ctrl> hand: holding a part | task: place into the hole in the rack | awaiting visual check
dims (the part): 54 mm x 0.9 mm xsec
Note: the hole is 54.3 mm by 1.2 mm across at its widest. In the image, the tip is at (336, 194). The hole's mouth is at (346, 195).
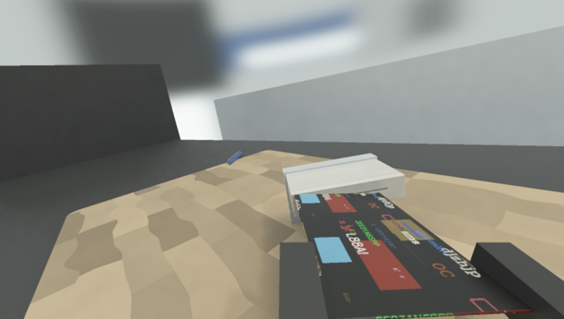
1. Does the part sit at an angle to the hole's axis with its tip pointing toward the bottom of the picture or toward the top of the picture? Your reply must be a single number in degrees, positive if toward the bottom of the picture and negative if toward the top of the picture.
2
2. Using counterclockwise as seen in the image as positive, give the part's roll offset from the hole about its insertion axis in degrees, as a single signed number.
-9
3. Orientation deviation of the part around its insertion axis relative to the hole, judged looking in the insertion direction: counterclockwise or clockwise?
clockwise
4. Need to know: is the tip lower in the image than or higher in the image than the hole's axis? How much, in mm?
higher, 2 mm
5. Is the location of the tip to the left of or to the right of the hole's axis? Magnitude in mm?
left, 7 mm
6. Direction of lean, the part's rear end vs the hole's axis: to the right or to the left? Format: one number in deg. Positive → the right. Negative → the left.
-1
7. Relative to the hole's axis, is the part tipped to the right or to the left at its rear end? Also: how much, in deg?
left, 1°
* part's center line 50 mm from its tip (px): (371, 238)
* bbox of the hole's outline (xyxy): [306, 187, 386, 203]
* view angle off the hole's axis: 31°
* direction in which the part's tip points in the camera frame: [-0.05, -0.21, 0.98]
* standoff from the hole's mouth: 2 mm
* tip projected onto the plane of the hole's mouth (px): (335, 192)
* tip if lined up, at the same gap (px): (347, 197)
